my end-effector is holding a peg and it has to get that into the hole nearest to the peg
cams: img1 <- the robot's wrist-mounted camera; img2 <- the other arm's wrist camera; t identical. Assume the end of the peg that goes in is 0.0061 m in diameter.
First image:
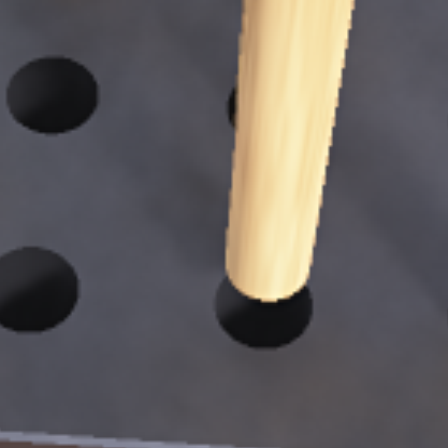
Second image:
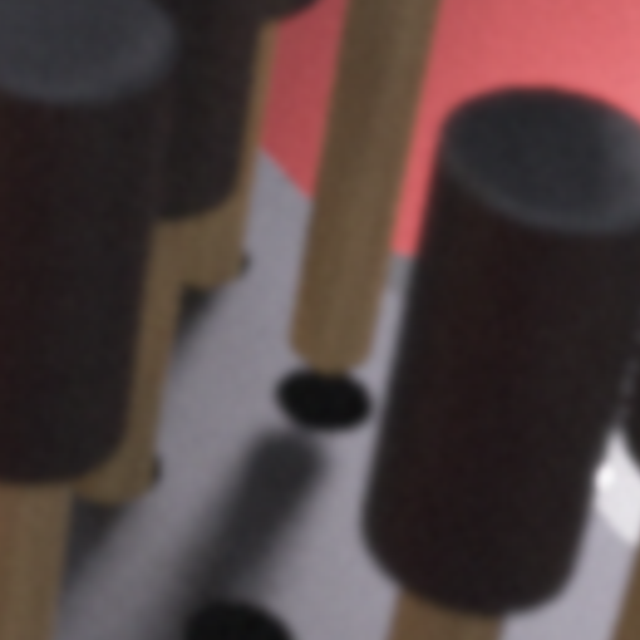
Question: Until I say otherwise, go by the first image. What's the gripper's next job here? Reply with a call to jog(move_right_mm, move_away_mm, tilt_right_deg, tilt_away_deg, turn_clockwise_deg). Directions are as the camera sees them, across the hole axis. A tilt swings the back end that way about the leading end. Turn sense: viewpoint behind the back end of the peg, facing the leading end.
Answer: jog(0.1, -0.5, 0, 0, 0)
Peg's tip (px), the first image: (267, 262)
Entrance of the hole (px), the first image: (263, 305)
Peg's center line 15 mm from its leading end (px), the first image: (281, 146)
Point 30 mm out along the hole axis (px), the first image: (293, 63)
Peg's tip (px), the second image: (329, 343)
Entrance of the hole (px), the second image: (324, 399)
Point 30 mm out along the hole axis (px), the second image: (390, 48)
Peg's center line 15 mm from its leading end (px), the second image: (362, 170)
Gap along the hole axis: 5.4 mm
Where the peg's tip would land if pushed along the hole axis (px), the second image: (319, 401)
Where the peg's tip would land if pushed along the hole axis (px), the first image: (263, 299)
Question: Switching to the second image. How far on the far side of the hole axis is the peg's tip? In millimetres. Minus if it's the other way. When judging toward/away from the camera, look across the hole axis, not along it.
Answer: -0.4
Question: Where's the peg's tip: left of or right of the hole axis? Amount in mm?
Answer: 0.3 mm left
